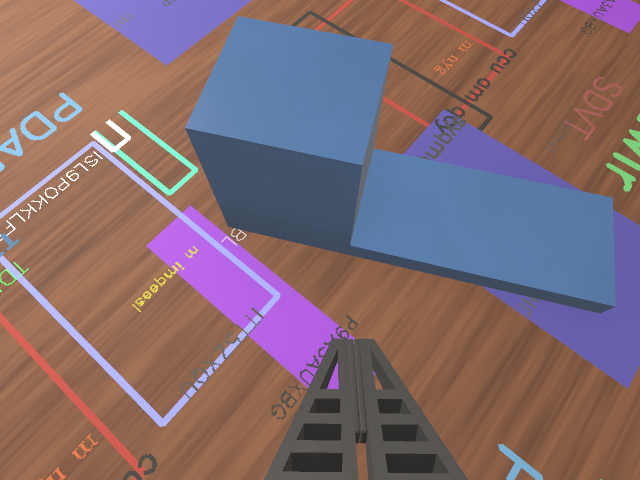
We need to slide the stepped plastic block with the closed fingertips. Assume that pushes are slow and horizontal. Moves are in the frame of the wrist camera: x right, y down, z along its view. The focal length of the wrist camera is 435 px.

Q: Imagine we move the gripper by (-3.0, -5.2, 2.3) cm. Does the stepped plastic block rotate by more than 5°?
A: Yes.

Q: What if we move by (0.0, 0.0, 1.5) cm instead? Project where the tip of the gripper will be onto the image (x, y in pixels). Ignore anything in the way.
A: (349, 333)

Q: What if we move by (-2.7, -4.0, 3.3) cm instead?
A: (277, 220)
